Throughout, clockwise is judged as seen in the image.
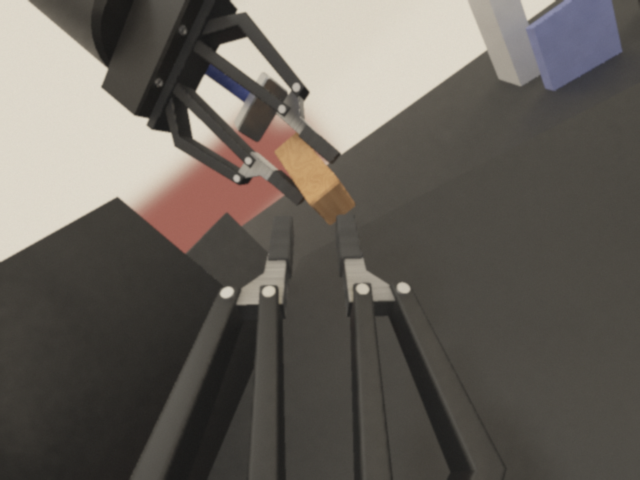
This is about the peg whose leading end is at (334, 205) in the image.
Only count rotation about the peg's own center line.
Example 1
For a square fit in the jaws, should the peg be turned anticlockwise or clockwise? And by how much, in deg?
15° anticlockwise
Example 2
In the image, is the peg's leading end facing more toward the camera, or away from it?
toward
